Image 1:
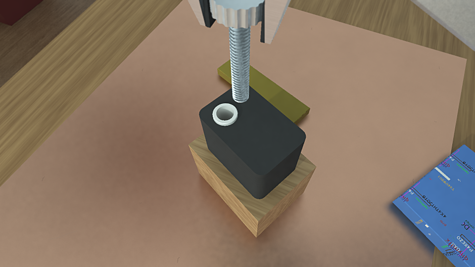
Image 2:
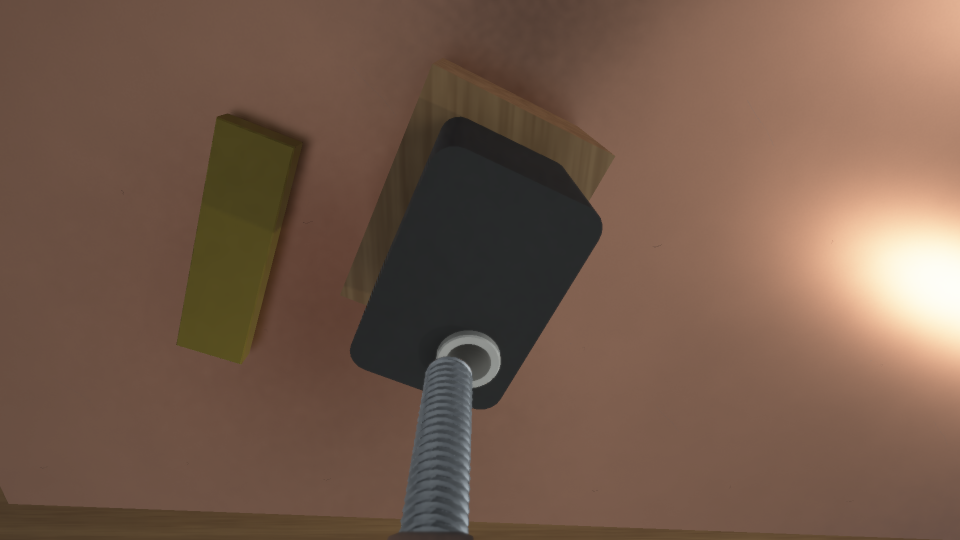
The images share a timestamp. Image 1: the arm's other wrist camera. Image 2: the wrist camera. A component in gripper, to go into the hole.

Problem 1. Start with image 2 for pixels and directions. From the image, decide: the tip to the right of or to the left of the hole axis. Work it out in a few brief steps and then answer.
Tip at (449, 374), hole at (468, 363)
Gap along the axis ≈ 17.3 mm
Pushed straight in, it lands at (452, 330)
Its miss has a component of 17.3 px to the left
Scale that way ≈ 4.06 px/mm
Offset = 17.3 / 4.06 = 4.3 mm
Answer: Left

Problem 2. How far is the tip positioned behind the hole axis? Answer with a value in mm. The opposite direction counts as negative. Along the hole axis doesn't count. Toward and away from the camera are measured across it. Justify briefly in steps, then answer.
Image 2: tip at (449, 374), hole at (468, 363)
Image 1: tip at (240, 96), hole at (225, 113)
Let g be the gap along the axis, d the offset away from image 2's camera, and s the offset to the right in image 2
s ≈ -4.3 mm
In image 2 it looks 2.3 mm out along the axis: 0.59 g + 0.81 d + 0.02 s = 2.3
In image 1 it looks 10.3 mm across the axis (right is positive): -0.84 d - 0.55 s = 10.3
Solving: g = 17.0 mm, d = -9.4 mm
Answer: -9.4

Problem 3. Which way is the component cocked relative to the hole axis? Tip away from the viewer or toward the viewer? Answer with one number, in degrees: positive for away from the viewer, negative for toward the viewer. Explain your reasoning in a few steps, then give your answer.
If it were straight, the component would be seen about 37° from end-on
It's seen about 37° from end-on
Its rear end leans 37 - 37 = 0°
Answer: 0

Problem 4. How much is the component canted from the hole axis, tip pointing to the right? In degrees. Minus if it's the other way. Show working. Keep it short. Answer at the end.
Tip at (449, 374)
30 mm back along its center line: (437, 493)
If it were straight, that would be at (441, 495)
The difference has a component of 3.5 px to the left
At about 6.51 px/mm, that's 3.5 / 6.51 = 0.5 mm
Its rear end leans asin(0.5 / 30) = 1° that way, so its tip points to the right
Answer: 1
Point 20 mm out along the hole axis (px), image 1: (222, 93)
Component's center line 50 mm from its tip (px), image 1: (239, 25)
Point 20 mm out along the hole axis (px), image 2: (467, 419)
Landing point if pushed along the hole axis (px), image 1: (241, 113)

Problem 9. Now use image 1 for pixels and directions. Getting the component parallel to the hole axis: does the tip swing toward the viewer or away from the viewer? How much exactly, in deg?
Away, 1°
